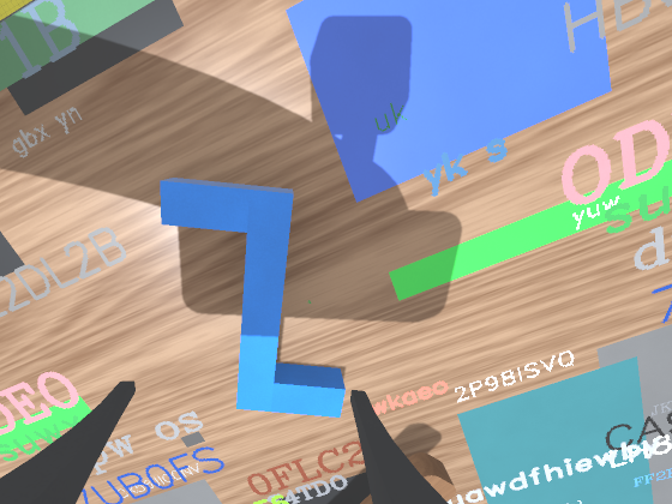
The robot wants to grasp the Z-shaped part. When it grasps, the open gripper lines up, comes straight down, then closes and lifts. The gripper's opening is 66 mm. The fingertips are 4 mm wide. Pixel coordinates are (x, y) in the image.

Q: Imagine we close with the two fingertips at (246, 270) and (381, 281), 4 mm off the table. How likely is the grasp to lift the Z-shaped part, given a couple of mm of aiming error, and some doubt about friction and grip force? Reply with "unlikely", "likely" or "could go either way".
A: could go either way
